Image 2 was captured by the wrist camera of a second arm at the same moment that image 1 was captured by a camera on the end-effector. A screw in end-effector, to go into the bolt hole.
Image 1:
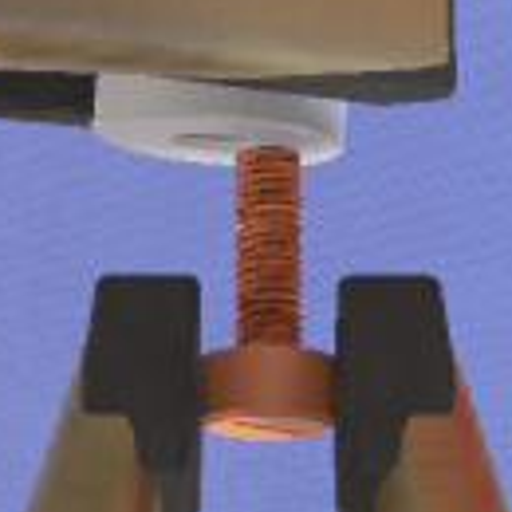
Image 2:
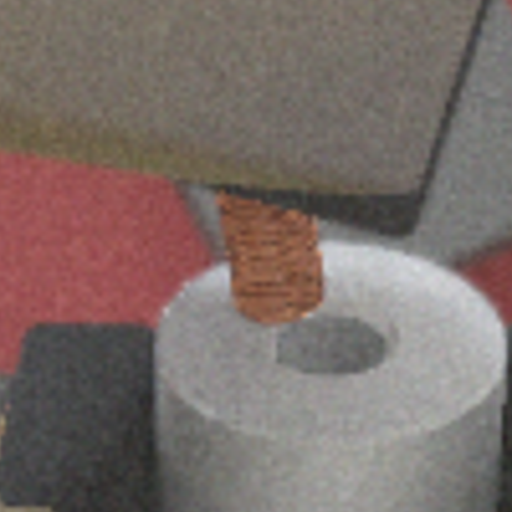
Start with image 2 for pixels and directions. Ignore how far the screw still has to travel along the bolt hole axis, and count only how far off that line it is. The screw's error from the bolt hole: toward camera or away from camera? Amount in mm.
Away from camera, 3 mm.
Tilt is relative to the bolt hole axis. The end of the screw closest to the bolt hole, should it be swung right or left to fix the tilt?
It should be swung left.
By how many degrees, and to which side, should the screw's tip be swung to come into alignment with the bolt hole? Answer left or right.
8.1 degrees, left
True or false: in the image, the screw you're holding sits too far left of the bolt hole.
True
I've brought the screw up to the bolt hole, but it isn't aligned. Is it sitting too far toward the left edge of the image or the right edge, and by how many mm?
The left edge, 3 mm
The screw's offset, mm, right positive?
-3 mm
